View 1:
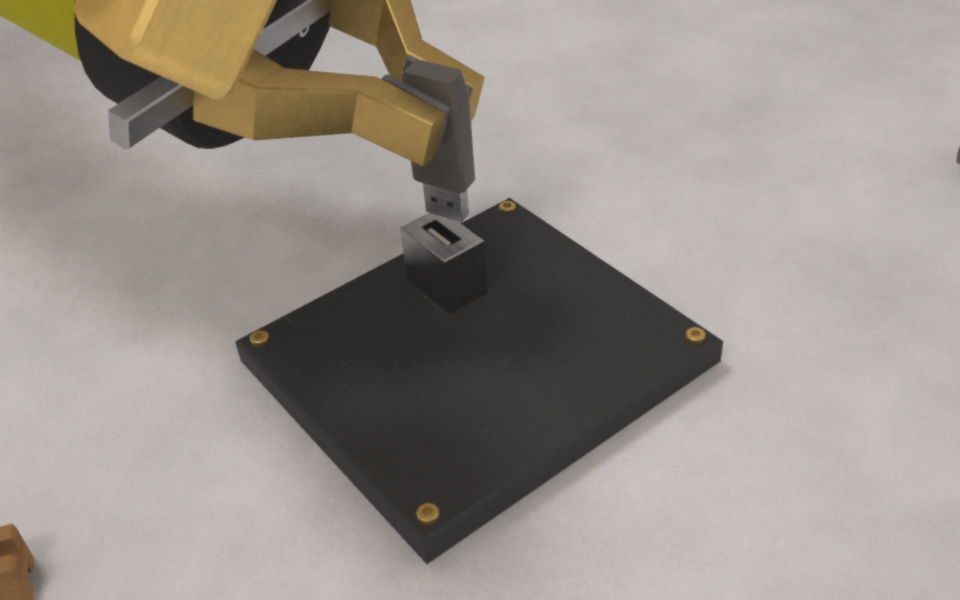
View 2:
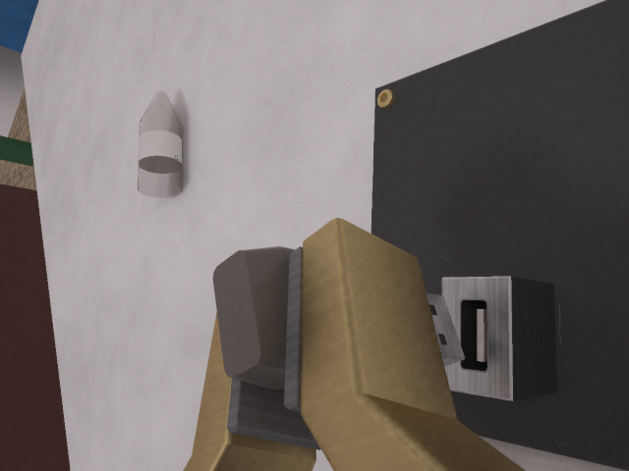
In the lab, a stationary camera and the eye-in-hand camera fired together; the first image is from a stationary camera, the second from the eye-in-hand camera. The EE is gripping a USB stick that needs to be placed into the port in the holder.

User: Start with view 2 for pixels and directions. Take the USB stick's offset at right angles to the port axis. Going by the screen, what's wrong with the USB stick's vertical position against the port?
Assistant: It's high

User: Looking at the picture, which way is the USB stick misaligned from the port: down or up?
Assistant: Up

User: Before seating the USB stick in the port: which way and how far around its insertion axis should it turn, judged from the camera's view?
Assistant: clockwise 23°

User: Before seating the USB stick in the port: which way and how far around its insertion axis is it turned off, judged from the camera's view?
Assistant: counterclockwise 23°

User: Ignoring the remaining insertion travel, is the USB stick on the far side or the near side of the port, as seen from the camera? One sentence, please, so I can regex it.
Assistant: It is on the far side.

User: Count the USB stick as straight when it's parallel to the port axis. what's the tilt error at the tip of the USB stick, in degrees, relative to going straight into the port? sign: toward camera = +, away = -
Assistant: -2°

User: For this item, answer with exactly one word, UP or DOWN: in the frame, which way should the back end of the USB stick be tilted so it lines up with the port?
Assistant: DOWN
